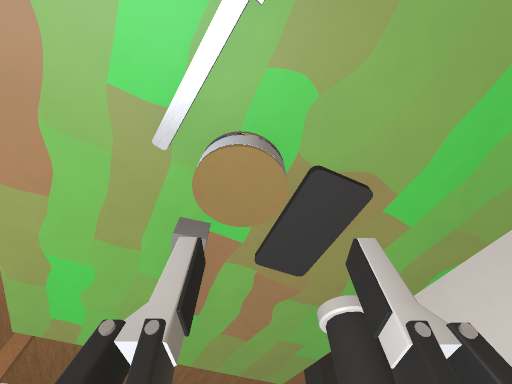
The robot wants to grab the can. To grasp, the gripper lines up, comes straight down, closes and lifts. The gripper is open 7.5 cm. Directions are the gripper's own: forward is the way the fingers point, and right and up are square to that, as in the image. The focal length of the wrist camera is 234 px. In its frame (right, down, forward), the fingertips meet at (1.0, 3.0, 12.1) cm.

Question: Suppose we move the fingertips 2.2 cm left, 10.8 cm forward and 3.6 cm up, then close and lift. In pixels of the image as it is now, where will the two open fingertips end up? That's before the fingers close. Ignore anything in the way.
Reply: (197, 119) and (288, 119)

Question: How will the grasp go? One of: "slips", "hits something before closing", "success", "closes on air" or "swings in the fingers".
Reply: closes on air

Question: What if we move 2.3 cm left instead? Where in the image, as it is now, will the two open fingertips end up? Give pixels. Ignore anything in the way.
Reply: (159, 250) and (303, 251)

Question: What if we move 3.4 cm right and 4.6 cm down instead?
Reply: (266, 301) and (386, 302)

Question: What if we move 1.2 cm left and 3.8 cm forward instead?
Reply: (196, 205) and (311, 206)

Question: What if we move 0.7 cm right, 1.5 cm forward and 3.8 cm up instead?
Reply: (214, 173) and (370, 173)
